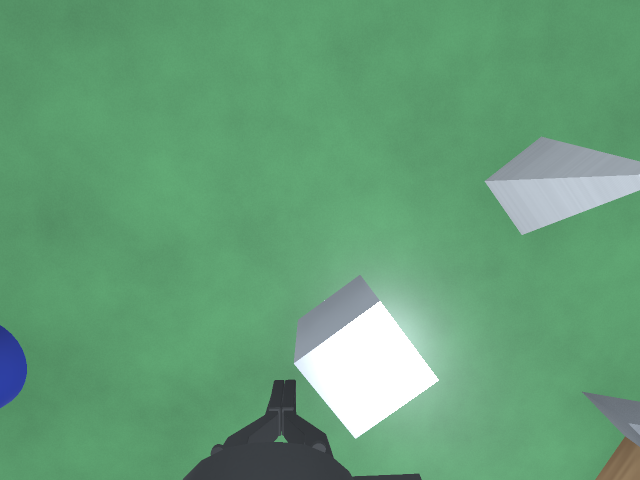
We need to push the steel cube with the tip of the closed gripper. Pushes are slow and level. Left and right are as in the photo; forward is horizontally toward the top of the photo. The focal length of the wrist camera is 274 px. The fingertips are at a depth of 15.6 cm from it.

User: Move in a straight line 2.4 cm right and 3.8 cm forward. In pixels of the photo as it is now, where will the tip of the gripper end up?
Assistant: [327, 328]

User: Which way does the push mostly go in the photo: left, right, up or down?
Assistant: up

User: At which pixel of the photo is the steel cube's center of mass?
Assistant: [358, 345]

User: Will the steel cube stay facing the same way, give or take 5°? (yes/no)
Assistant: no

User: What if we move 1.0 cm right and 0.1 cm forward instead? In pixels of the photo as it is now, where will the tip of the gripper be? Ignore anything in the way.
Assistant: [302, 390]
